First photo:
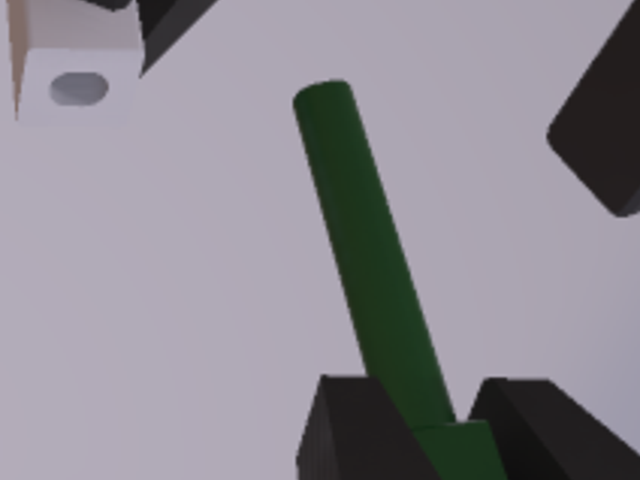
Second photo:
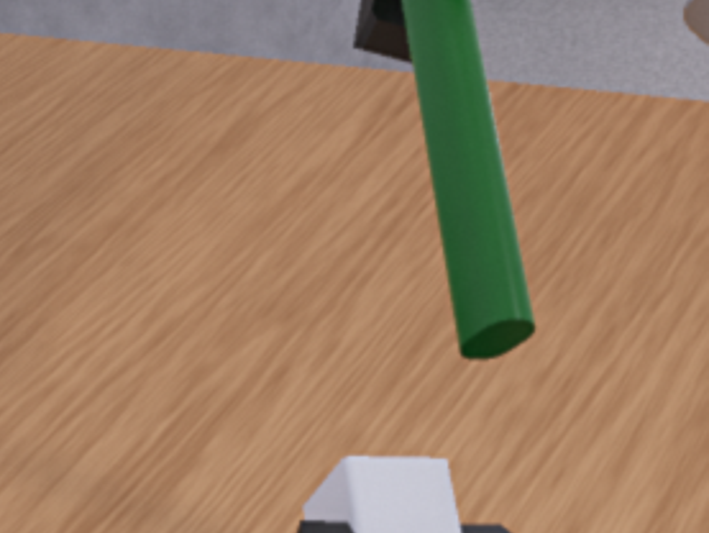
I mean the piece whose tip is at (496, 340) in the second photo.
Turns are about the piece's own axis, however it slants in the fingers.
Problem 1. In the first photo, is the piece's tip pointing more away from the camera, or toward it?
Away
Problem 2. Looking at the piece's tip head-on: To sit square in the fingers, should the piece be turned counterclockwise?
Yes
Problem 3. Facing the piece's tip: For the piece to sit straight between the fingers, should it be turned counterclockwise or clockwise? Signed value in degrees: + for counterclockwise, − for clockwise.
17
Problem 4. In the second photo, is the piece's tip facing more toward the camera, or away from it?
Toward
